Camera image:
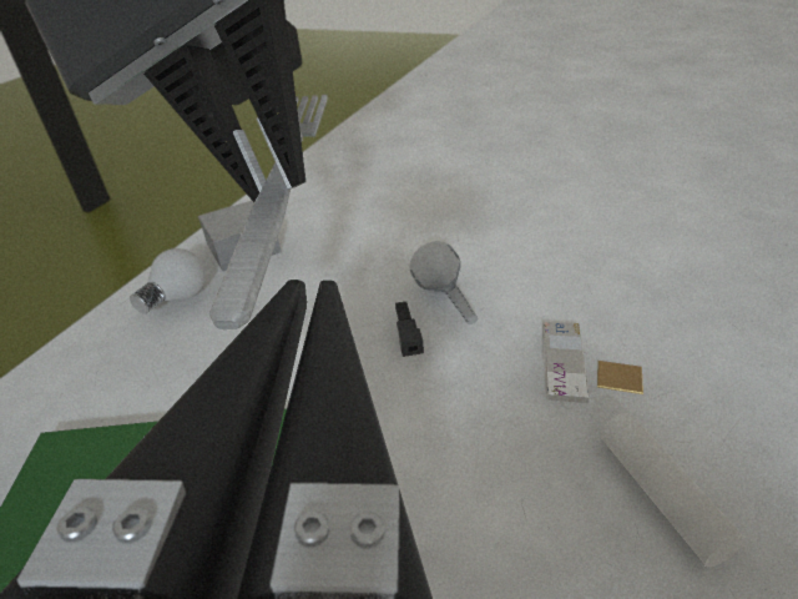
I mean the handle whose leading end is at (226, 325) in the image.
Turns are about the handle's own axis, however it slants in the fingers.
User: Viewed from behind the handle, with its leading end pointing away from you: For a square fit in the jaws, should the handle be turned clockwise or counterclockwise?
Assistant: Clockwise
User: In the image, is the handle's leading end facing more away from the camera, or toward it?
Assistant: Toward
